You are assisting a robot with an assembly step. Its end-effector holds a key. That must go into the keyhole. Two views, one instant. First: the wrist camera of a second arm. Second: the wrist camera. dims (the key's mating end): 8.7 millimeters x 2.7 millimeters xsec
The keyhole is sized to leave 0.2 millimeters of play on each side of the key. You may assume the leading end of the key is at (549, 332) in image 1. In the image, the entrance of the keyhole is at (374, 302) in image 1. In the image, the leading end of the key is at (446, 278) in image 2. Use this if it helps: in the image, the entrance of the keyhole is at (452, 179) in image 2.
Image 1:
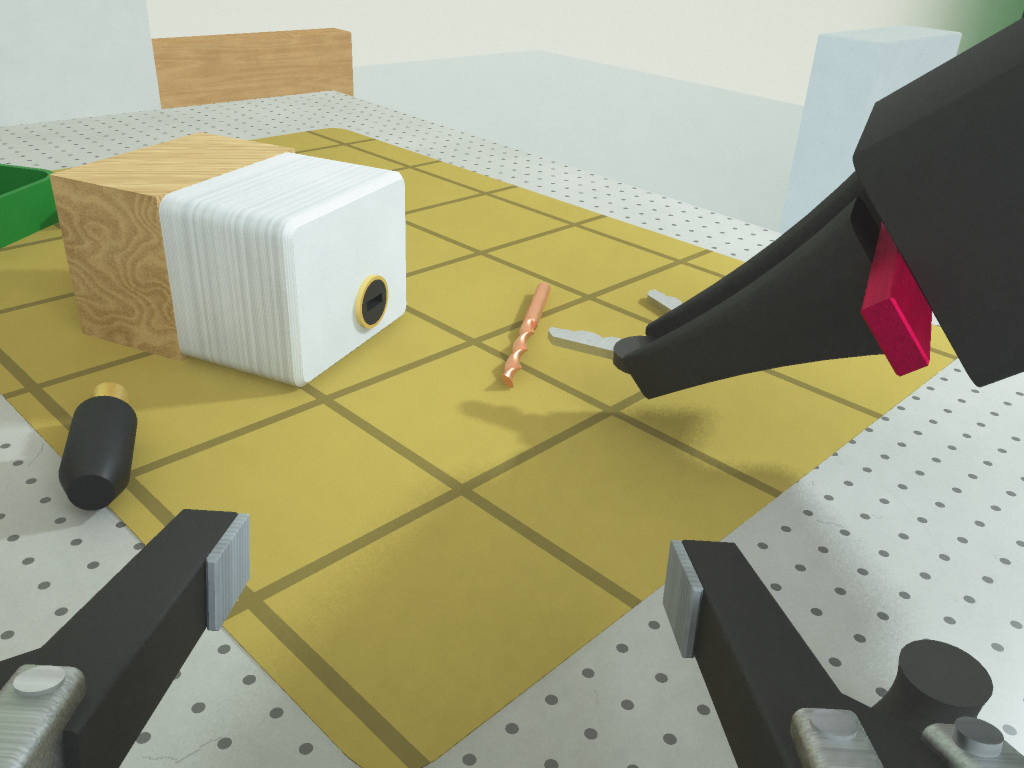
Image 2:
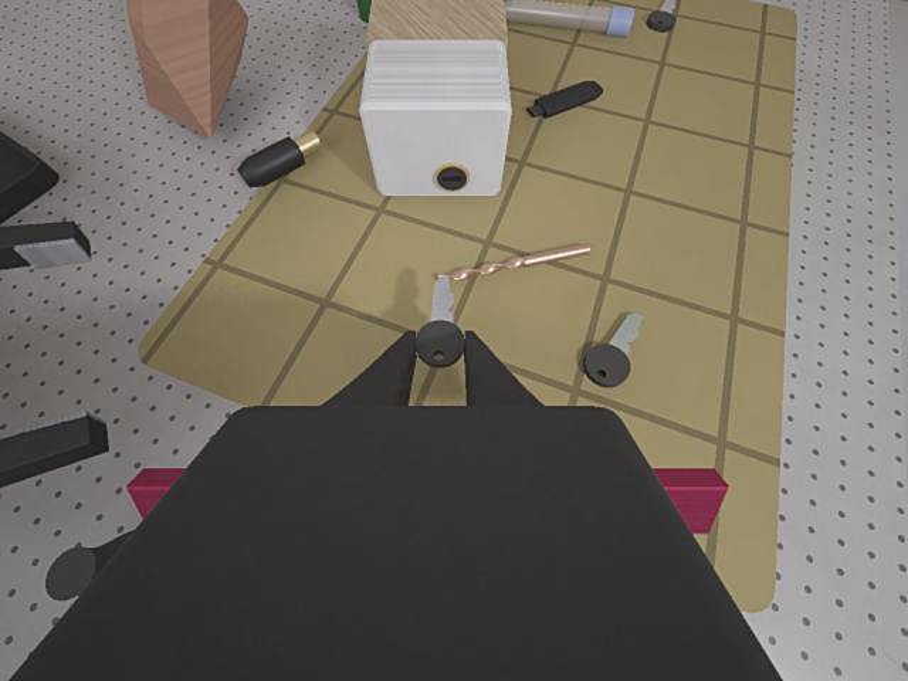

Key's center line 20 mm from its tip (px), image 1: (613, 348)
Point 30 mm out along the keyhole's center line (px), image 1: (458, 322)
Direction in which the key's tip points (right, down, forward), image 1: [-0.88, -0.24, 0.40]
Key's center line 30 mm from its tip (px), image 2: (440, 344)
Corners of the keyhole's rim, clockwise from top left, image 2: (442, 176), (461, 176), (461, 181), (442, 181)
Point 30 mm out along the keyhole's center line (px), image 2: (451, 227)
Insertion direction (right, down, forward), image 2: [0.00, -0.91, 0.41]
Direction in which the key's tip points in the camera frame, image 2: [0.07, -0.90, 0.43]
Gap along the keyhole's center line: 60.5 mm
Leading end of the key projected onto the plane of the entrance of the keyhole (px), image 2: (447, 171)
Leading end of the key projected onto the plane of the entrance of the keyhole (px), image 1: (370, 291)
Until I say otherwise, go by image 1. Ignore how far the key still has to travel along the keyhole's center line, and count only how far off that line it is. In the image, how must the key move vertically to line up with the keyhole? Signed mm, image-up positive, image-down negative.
-3.0 mm
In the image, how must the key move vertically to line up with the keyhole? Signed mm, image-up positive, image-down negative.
-3.0 mm
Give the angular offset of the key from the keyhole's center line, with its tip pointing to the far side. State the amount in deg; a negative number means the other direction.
+4
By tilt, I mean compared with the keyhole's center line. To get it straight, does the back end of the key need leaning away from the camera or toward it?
Away from the camera
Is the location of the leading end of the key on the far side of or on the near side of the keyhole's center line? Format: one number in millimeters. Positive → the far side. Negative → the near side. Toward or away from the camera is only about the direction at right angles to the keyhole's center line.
-4.1
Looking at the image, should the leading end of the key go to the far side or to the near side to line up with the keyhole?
Far side
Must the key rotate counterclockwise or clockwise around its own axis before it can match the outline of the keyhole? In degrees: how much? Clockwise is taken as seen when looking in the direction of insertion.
0 degrees
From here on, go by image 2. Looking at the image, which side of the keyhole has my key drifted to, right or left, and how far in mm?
Left, 2.3 mm
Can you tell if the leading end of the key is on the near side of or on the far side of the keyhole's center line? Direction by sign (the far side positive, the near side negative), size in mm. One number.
-4.5
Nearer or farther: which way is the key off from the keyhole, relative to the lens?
Nearer
